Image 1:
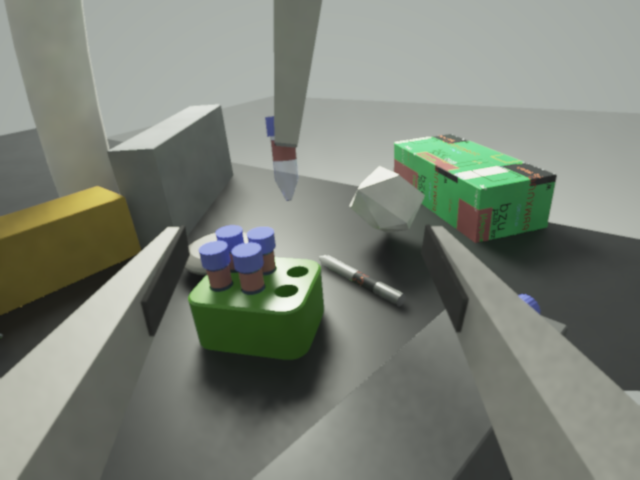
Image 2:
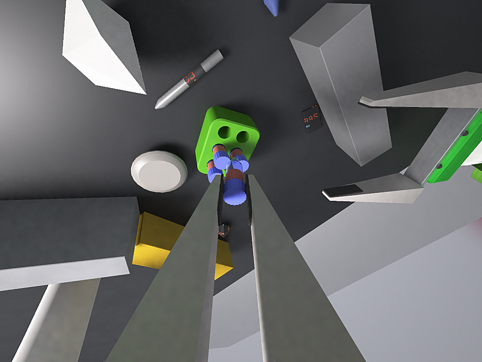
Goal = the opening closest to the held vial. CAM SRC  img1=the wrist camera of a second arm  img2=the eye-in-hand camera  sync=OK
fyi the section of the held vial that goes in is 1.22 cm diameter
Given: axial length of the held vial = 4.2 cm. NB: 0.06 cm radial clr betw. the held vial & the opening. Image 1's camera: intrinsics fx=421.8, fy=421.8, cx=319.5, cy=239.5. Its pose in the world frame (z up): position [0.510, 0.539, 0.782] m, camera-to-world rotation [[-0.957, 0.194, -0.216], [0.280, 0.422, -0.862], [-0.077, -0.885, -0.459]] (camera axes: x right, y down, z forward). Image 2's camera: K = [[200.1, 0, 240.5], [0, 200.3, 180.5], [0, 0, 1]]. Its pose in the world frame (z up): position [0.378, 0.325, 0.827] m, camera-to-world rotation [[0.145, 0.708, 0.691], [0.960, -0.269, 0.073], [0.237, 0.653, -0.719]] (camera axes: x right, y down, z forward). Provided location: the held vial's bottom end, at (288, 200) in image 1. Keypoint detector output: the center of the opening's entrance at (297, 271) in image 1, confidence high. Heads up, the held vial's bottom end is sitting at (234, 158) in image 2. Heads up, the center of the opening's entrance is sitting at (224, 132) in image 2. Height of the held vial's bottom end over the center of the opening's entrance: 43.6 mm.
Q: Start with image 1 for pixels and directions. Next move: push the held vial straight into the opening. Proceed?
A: Not yet. Tilt the held vial's tail end 12° nearer to the camera, pivoting on its leading end. Then guide it straight in.

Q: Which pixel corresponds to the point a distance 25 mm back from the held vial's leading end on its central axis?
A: (283, 151)

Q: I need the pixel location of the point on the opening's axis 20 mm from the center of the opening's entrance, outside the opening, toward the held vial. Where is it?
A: (293, 240)

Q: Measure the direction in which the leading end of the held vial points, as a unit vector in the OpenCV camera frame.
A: [0.08, 0.96, 0.26]

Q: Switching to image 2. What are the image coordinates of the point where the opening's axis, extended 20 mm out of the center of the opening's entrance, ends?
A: (228, 143)

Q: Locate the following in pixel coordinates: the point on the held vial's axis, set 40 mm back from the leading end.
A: (234, 194)

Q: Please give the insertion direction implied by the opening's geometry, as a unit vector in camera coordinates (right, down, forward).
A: [-0.24, -0.65, 0.72]

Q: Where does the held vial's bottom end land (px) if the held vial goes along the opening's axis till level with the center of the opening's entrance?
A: (224, 132)

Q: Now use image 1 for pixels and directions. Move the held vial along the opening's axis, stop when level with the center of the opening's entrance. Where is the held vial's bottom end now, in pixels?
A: (297, 271)

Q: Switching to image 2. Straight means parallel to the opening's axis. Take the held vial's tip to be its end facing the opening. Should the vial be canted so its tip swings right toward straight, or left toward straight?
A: Left

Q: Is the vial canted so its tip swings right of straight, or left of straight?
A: Right
